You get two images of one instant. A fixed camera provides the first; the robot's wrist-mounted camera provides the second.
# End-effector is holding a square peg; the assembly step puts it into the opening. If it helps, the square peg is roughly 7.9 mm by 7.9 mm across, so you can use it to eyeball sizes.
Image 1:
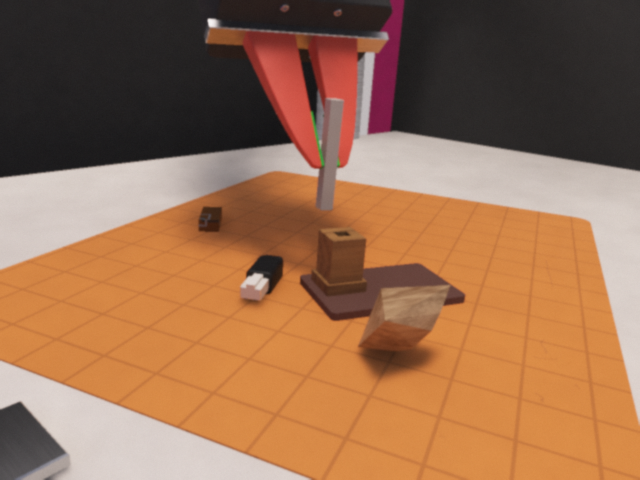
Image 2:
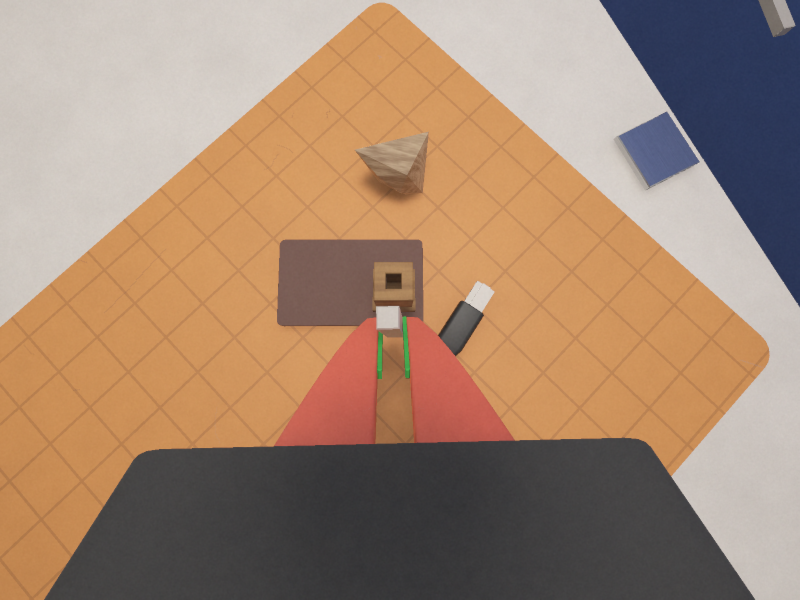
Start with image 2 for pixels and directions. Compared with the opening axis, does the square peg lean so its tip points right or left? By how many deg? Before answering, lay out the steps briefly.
Tip at [395, 329]
50 mm back along its center line: [390, 321]
If it were straight, that would be at [395, 318]
The difference has a component of 5.1 px left
At about 2.7 px/mm, that's 5.1 / 2.7 = 1.9 mm
Its upper end leans asin(1.9 / 50) = 2° that way, so its tip points right
So: right, 2°

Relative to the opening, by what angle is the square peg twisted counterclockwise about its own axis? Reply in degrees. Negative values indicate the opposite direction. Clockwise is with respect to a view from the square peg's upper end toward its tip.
1

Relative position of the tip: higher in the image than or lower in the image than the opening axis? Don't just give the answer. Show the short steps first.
Tip at [395, 329], opening at [393, 281]
Gap along the axis ≈ 7.0 mm
Pushed straight in, it lands at [395, 330]
Its miss has a component of 49.6 px down in the image
Scale that way ≈ 1.95 px/mm
Offset = 49.6 / 1.95 = 25.4 mm
So: lower

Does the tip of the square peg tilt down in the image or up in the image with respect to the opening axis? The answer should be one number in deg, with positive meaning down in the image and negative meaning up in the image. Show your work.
Tip at [395, 329]
50 mm back along its center line: [390, 321]
If it were straight, that would be at [395, 318]
The difference has a component of 2.1 px down in the image
At about 2.69 px/mm, that's 2.1 / 2.69 = 0.8 mm
Its upper end leans asin(0.8 / 50) = 1° that way, so its tip points up in the image
So: -1
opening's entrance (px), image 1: [342, 233]
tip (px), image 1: [323, 208]
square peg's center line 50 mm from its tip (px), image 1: [332, 124]
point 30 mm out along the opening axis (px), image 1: [346, 181]
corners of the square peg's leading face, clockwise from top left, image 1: [316, 207], [326, 207], [331, 210], [320, 210]
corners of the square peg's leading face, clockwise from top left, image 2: [388, 322], [402, 322], [402, 336], [388, 336]
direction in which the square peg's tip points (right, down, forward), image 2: [0.03, 0.13, 0.99]
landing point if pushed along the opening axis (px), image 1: [323, 220]
